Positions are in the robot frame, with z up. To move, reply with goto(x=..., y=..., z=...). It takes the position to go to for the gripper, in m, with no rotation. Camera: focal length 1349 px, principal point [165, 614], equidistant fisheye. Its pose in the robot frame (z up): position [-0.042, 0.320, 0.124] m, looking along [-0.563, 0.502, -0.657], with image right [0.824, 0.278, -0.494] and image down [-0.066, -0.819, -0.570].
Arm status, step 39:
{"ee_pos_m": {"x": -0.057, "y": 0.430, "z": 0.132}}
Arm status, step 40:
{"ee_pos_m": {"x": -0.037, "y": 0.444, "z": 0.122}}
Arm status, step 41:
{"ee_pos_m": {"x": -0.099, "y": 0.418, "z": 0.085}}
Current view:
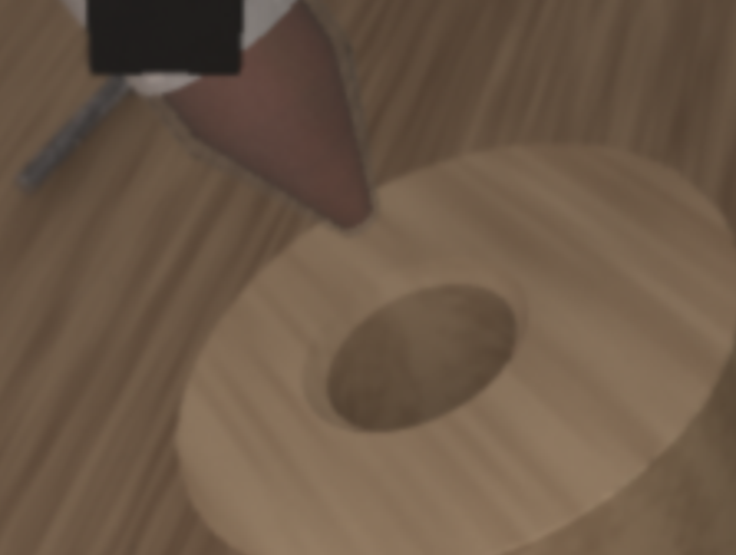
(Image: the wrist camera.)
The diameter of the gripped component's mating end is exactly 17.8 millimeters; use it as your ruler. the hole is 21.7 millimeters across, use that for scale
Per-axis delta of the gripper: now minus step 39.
{"x": -0.042, "y": -0.012, "z": -0.047}
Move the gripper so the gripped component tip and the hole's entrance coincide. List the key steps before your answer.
Now at {"x": -0.099, "y": 0.418, "z": 0.085}
Move by {"x": -0.003, "y": 0.003, "z": -0.018}
x: -0.099 - 0.003 = -0.102
y: 0.418 + 0.003 = 0.421
z: 0.085 - 0.018 = 0.067
=> goto(x=-0.102, y=0.421, z=0.067)
